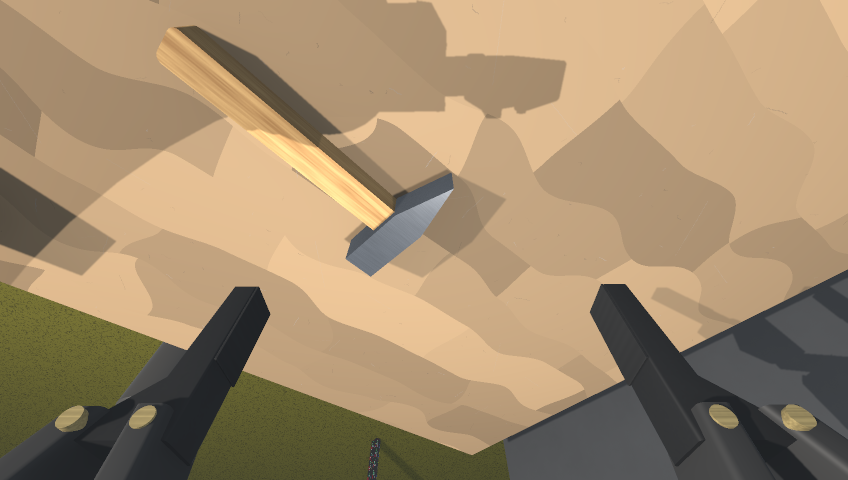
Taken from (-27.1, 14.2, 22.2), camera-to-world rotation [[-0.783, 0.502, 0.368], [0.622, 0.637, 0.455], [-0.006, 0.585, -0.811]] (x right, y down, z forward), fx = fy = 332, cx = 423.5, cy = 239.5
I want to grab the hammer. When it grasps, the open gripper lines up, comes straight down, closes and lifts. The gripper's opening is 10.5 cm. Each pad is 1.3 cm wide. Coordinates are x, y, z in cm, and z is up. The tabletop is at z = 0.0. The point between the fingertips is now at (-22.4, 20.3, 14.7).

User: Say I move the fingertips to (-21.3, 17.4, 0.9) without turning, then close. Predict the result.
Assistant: A finger hits the hammer on the way in.

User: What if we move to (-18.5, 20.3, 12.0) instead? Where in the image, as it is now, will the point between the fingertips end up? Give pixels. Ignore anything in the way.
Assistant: (355, 293)

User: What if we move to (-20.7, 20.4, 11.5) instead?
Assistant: (396, 261)
